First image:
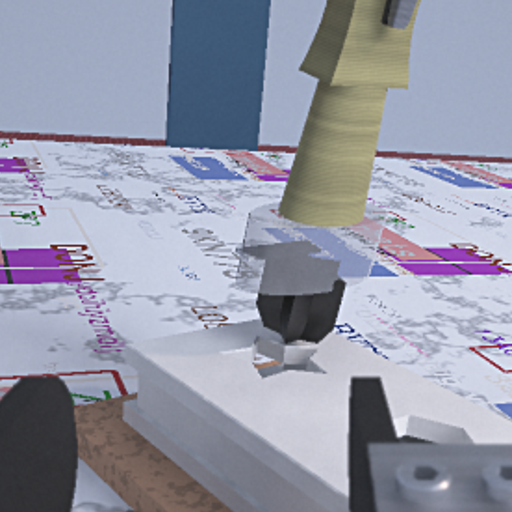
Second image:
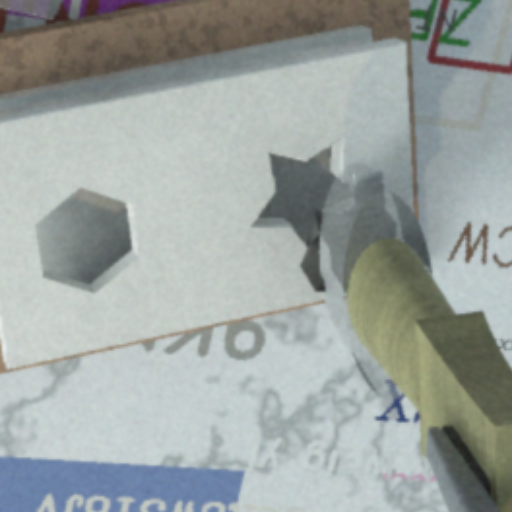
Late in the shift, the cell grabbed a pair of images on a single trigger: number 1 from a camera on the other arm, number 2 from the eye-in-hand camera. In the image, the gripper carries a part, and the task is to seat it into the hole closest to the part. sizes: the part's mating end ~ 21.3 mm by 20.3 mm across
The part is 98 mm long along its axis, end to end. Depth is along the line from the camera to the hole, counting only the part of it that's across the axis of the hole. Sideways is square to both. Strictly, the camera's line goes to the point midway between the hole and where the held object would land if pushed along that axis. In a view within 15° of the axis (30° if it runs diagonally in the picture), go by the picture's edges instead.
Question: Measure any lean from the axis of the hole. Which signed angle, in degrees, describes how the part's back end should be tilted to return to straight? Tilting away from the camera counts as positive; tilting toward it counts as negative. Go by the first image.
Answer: +7°

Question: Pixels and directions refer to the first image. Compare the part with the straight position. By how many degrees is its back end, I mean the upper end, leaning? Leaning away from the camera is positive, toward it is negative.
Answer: -7°

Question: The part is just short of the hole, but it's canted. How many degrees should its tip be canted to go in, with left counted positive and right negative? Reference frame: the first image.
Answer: -7°

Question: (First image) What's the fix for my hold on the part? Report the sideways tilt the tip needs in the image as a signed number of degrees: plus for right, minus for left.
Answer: 7°

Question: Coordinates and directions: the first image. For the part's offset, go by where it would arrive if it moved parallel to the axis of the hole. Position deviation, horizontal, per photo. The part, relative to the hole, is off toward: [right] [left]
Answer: Right

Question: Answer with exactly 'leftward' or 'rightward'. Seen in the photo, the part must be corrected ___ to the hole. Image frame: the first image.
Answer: leftward

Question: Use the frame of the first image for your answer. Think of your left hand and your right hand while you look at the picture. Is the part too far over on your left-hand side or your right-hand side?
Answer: It's too far over on the right-hand side.

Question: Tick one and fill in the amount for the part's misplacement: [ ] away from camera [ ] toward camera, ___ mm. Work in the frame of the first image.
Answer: Away from camera, 9.5 mm
